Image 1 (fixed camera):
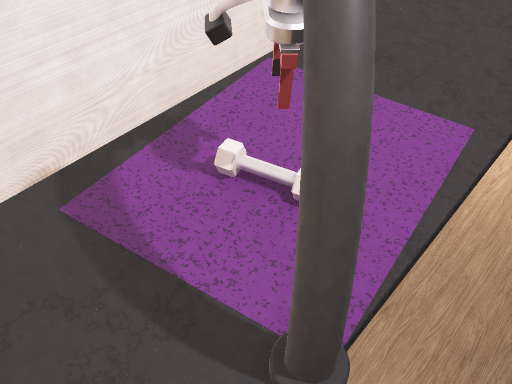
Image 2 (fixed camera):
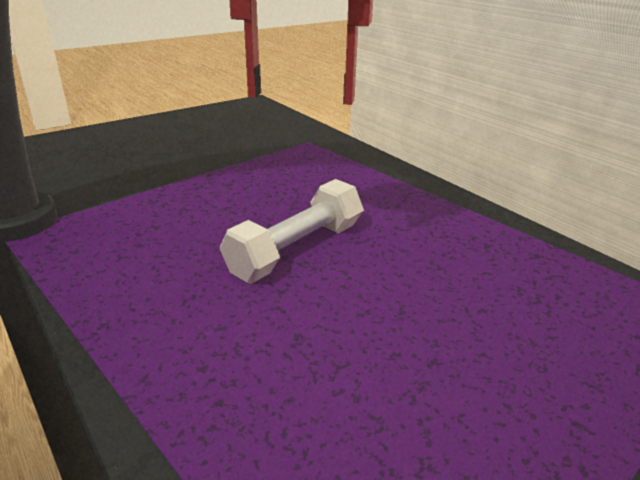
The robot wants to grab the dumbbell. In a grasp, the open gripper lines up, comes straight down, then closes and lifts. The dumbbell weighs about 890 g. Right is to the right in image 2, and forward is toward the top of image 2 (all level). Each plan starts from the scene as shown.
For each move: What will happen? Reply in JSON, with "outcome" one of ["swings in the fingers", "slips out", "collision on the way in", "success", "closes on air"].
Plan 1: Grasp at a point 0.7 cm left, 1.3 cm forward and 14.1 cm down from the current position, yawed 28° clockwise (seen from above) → {"outcome": "success"}
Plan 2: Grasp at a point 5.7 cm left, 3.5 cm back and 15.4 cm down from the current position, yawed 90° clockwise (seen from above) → {"outcome": "swings in the fingers"}
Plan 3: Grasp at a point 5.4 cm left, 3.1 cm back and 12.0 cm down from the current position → {"outcome": "slips out"}
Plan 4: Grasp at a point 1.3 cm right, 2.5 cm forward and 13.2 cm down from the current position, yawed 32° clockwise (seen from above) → {"outcome": "slips out"}
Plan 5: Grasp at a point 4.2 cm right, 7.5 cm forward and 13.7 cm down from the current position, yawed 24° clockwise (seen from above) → {"outcome": "slips out"}
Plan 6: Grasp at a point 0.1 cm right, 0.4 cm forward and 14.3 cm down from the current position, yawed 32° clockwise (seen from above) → {"outcome": "success"}
